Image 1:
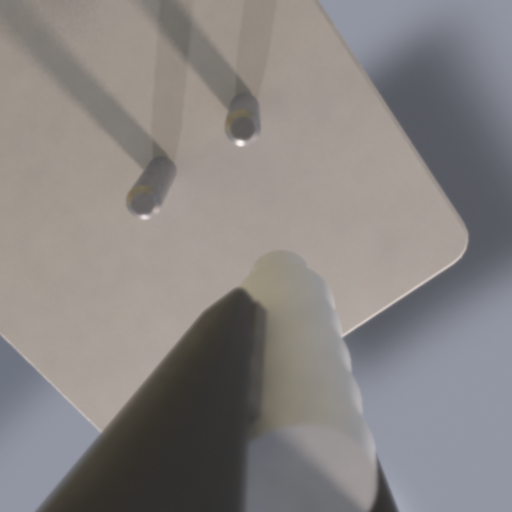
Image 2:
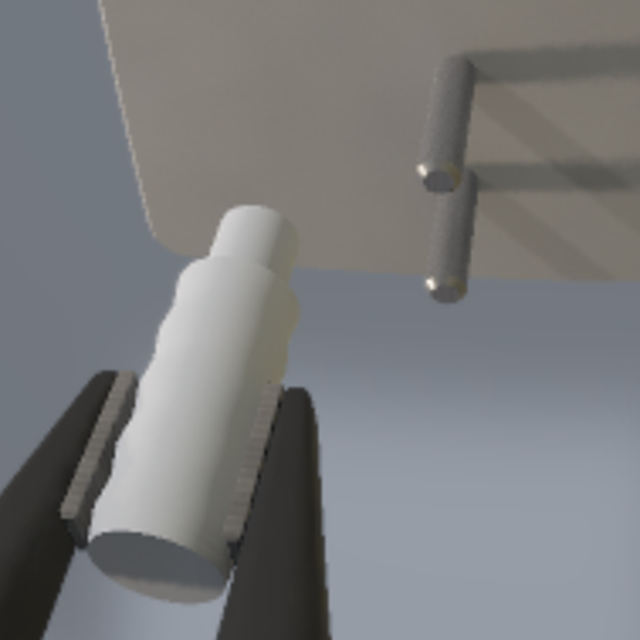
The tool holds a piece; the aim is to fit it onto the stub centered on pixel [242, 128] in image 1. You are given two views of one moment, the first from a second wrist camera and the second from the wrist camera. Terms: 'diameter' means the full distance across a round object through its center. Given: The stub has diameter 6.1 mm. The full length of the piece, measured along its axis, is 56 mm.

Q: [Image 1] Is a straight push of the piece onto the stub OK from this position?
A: Not yet. Shift the piece 5.4 mm to the left and 27.1 mm nearer to the camera. Then push it straight on.
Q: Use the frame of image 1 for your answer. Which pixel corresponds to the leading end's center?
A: (280, 279)
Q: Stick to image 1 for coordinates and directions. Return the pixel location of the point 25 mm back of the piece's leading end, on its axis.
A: (286, 344)
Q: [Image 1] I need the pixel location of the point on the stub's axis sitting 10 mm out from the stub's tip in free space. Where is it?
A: (241, 139)
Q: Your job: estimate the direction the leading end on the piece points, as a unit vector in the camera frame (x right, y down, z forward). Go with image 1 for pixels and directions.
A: [-0.05, -0.36, 0.93]
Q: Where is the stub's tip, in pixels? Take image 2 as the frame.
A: (444, 294)
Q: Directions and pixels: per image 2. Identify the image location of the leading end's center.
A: (260, 234)
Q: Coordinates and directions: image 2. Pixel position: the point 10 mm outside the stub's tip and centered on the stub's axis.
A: (437, 345)
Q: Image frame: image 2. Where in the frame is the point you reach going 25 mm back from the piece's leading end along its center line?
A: (217, 366)
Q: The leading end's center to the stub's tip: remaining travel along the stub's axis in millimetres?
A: 1.0 mm
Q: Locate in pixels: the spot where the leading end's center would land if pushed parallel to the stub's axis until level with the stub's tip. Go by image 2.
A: (262, 229)
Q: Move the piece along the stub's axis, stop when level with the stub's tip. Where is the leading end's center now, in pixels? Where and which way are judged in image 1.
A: (280, 277)
